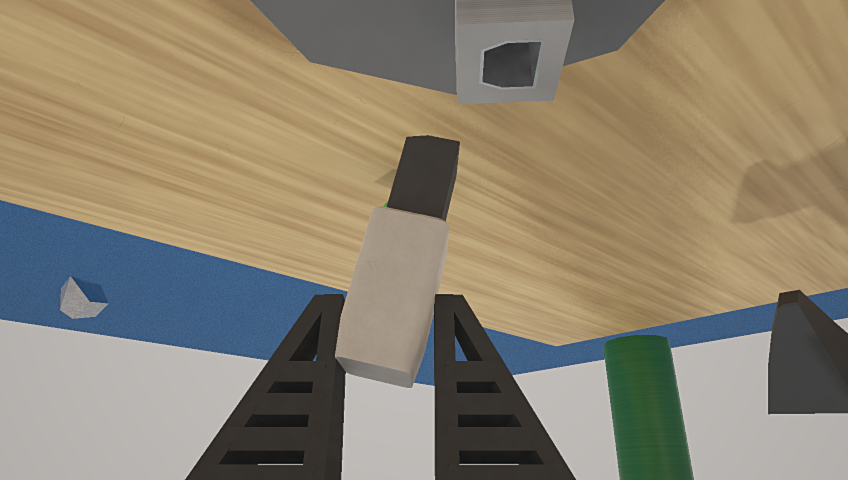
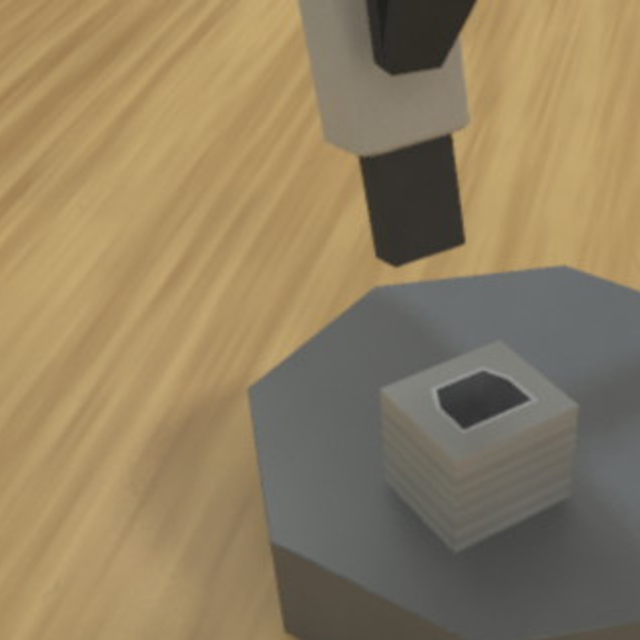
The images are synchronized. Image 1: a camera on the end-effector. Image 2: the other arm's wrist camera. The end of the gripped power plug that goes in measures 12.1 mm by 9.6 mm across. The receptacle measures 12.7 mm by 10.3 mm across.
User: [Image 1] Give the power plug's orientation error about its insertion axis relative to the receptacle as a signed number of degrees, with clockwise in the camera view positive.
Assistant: 2.9°

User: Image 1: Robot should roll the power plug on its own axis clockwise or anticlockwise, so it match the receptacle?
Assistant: anticlockwise

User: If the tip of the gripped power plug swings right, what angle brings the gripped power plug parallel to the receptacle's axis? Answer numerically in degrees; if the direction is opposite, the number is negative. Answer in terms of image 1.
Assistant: -13.2

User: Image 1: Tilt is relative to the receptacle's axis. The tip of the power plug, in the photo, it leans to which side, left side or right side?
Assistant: right

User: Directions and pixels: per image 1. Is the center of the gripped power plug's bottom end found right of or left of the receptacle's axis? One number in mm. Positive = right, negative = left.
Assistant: -15.2

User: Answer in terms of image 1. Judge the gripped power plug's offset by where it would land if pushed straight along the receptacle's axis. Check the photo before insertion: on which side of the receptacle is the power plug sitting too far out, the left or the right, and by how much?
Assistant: The left, 15.2 mm
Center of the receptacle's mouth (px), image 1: (510, 66)
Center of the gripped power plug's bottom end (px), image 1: (432, 153)
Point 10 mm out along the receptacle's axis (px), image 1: (513, 108)
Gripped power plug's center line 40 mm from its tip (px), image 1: (377, 367)
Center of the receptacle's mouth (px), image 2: (478, 397)
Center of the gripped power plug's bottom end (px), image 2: (414, 248)
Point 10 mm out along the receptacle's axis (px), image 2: (480, 342)
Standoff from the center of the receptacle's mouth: 18.3 mm
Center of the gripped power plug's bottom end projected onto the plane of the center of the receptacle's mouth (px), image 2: (416, 350)
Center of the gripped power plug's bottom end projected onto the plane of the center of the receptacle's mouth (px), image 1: (431, 73)

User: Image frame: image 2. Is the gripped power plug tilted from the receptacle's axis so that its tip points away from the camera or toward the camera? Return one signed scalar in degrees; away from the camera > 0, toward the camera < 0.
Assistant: -10.9

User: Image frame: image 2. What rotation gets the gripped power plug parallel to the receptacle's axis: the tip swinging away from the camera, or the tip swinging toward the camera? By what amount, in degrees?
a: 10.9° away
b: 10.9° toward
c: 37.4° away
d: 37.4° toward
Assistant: a
